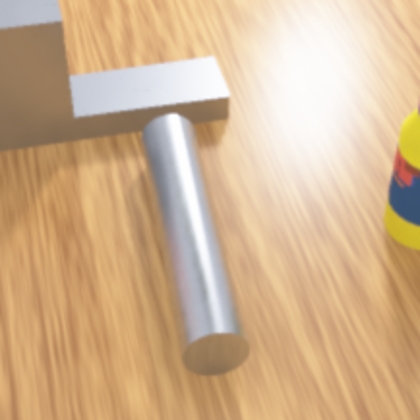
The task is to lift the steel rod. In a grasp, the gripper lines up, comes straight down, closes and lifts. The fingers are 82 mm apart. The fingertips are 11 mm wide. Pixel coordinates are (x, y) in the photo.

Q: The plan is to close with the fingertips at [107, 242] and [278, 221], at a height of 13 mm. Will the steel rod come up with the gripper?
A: Yes.
